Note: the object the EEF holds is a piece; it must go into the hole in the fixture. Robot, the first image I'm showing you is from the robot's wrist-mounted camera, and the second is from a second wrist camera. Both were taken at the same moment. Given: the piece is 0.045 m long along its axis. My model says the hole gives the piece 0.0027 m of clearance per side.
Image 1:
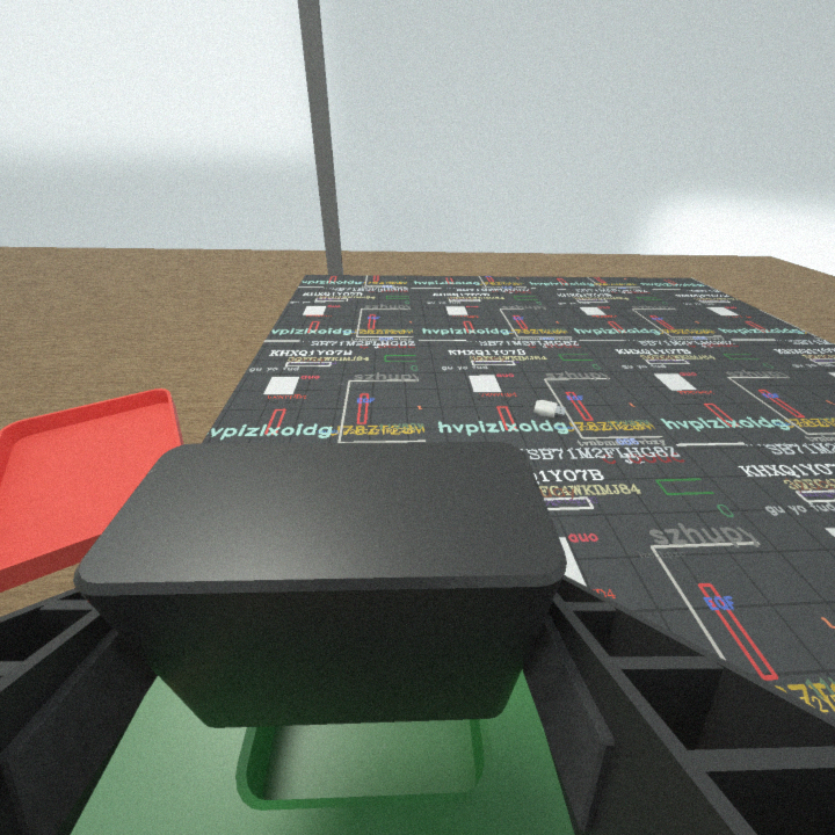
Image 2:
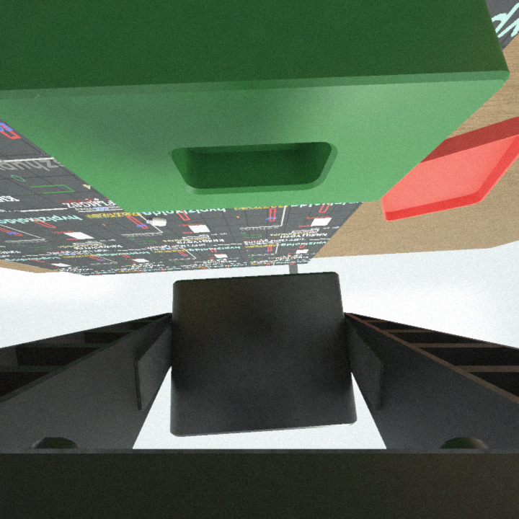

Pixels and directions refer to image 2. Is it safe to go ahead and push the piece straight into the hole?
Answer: Yes. It's lined up and straight, so slide it straight in.
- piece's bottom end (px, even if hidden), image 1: [360, 649]
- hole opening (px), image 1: [369, 718]
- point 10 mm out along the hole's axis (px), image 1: [367, 705]
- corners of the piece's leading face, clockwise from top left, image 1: [243, 597], [483, 592], [505, 714], [199, 724]
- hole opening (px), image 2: [252, 172]
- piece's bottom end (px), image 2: [256, 280]
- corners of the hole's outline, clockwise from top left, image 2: [165, 152], [337, 144], [317, 187], [189, 193]
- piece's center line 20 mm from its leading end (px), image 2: [259, 336]
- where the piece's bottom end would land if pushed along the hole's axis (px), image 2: [250, 171]
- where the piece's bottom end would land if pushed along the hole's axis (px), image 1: [371, 723]
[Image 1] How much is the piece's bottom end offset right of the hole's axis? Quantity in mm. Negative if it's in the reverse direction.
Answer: +0.4
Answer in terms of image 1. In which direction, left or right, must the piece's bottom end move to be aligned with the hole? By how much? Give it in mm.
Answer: 0.4 mm left
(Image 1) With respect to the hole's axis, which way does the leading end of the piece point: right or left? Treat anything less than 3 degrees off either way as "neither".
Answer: neither
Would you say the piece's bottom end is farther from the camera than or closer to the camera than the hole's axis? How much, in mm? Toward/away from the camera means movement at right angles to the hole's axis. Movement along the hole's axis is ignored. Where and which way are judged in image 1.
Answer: 1.2 mm closer
